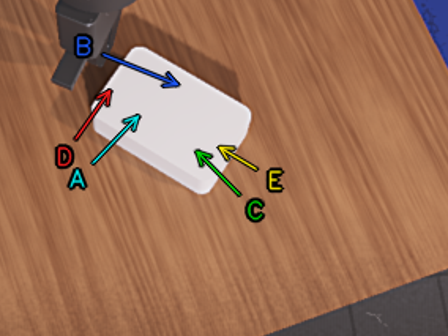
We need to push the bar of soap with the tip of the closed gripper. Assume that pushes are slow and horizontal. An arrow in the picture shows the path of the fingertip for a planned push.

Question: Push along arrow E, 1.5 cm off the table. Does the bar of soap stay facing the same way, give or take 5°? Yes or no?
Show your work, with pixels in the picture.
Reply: The push goes from (256, 169) to (219, 147).
In the picture, it goes mostly left.
The center of mass is at (170, 119).
The push's line passes through the center of mass.
Pushing left, through the center of mass, slides it with almost no turn.
Answer: Yes
